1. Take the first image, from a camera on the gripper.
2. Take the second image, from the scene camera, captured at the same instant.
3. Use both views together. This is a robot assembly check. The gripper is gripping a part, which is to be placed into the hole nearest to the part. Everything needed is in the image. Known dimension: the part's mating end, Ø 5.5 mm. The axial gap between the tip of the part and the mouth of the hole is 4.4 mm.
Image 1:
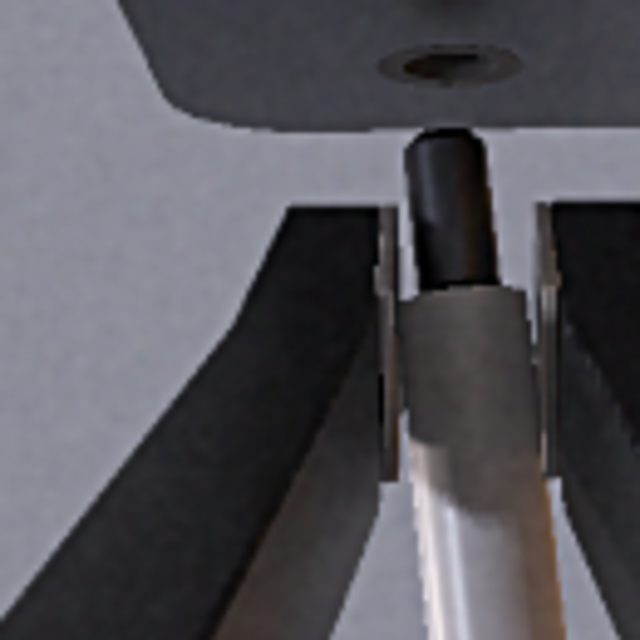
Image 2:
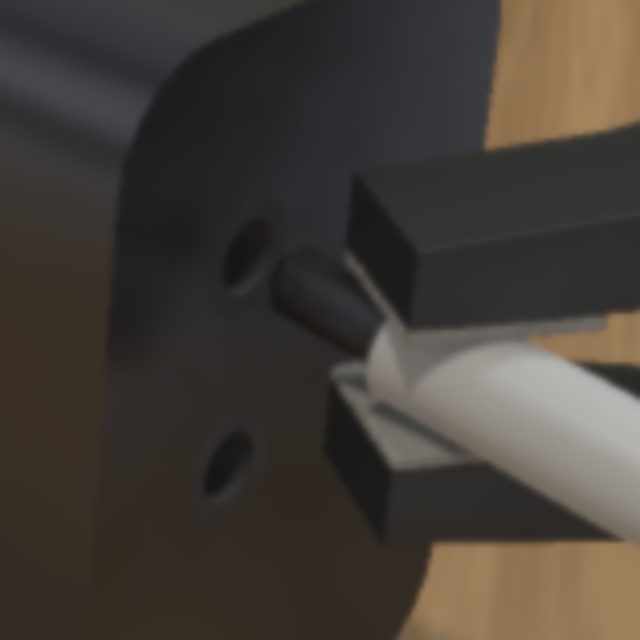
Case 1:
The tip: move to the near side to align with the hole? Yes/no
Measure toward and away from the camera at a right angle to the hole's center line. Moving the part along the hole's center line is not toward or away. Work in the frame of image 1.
yes
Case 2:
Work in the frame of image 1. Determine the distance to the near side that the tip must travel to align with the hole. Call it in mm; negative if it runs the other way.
1
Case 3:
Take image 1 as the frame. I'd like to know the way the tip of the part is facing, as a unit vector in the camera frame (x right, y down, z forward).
[-0.11, -0.98, 0.18]
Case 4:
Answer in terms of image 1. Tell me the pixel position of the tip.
(442, 135)
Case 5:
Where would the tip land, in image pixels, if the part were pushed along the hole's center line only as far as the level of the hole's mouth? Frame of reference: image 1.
(441, 71)
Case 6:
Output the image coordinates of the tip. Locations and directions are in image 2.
(285, 275)
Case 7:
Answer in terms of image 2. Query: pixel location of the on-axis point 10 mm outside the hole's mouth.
(356, 304)
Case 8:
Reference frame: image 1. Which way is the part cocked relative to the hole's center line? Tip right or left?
left
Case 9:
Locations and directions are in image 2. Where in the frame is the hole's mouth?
(248, 256)
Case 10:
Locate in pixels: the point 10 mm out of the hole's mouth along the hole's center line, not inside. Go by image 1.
(452, 215)
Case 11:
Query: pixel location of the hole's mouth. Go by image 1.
(450, 66)
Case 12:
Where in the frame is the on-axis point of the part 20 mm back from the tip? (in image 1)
(475, 437)
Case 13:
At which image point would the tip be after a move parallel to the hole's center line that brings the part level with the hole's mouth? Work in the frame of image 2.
(239, 255)
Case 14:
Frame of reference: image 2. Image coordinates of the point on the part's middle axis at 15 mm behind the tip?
(450, 368)
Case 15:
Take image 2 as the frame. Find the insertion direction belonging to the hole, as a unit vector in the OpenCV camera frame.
[-0.75, -0.31, 0.59]
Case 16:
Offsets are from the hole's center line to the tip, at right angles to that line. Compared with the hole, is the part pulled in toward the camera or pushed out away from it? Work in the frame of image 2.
Pulled in
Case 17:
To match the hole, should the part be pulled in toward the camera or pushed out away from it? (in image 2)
Pushed out
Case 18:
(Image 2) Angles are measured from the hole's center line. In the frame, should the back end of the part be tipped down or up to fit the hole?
up
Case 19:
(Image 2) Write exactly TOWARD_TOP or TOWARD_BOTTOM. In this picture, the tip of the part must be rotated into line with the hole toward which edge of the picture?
TOWARD_BOTTOM
